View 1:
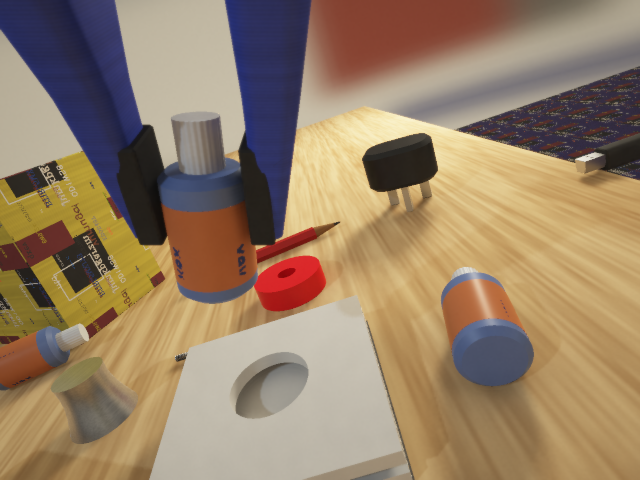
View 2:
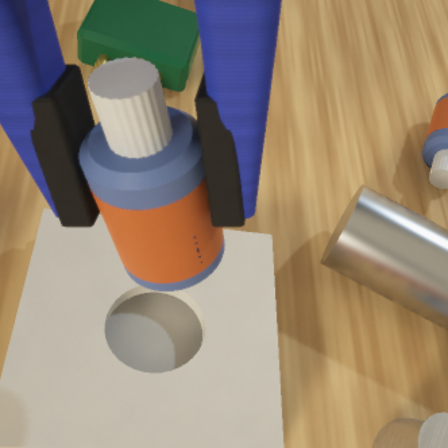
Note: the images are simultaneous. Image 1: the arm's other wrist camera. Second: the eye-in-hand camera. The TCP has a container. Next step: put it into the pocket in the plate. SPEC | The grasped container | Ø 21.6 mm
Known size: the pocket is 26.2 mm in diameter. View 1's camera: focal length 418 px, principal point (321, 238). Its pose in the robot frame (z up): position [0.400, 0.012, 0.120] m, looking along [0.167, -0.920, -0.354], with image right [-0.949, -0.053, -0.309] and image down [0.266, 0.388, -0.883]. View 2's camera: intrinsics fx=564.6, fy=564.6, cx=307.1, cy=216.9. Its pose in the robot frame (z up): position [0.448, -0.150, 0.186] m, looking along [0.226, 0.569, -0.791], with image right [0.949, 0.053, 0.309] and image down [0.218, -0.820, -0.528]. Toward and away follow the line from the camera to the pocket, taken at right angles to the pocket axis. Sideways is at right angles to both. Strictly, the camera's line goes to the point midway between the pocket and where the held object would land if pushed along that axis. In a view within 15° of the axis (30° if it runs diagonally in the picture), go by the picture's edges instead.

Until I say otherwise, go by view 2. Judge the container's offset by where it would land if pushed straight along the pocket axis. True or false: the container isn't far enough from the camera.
True
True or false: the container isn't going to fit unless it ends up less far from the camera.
False
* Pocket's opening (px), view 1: (268, 382)
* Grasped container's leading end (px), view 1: (219, 284)
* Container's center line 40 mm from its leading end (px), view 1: (199, 142)
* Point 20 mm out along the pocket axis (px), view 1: (244, 334)
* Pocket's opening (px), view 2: (156, 326)
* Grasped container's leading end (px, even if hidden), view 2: (175, 254)
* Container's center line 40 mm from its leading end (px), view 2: (132, 108)
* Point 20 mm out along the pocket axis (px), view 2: (165, 288)
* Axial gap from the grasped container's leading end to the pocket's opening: 37.5 mm
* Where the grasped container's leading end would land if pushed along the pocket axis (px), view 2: (157, 331)
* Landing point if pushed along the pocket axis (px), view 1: (267, 379)
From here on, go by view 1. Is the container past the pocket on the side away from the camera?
Yes
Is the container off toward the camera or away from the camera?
away from the camera
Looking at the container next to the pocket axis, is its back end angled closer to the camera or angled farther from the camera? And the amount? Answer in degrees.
Closer, 9 degrees
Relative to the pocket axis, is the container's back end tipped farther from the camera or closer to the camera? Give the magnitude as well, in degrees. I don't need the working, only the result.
Closer, 9 degrees
